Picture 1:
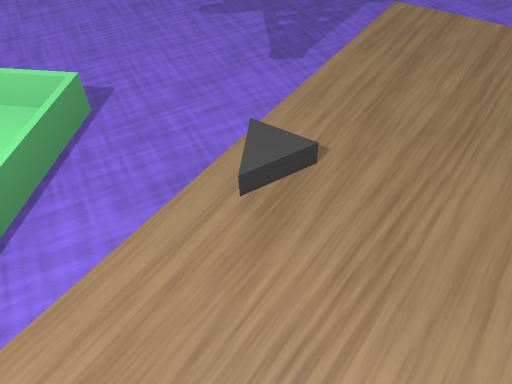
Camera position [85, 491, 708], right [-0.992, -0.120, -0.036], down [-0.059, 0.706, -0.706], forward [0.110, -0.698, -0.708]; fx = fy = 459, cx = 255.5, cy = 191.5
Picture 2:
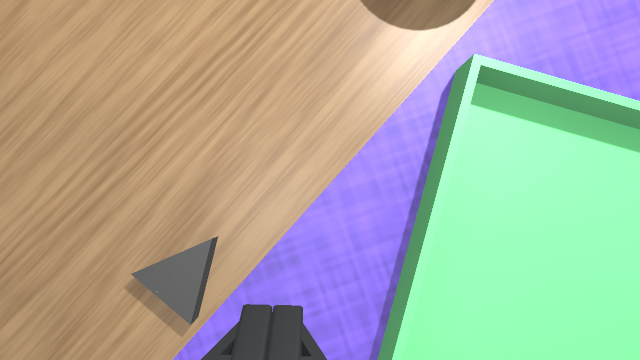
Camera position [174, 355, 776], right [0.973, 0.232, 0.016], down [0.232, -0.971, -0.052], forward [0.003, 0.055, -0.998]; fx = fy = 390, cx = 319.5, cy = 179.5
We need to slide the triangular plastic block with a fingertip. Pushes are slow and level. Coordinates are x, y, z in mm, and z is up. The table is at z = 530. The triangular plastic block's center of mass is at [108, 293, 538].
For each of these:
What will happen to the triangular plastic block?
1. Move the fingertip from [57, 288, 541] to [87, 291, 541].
It slides along with almost no turn.
